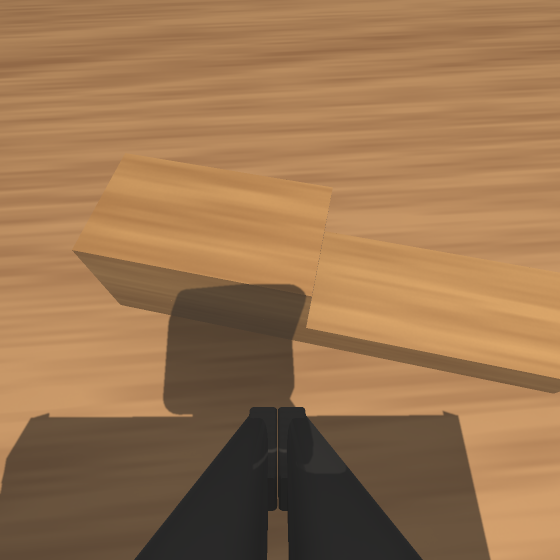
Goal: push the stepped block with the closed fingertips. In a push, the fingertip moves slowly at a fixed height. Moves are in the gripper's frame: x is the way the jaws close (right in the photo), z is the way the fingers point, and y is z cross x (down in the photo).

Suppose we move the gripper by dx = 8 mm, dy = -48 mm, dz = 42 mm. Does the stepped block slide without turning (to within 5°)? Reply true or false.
false

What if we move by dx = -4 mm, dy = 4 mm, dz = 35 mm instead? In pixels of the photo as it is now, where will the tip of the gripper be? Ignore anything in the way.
[264, 371]
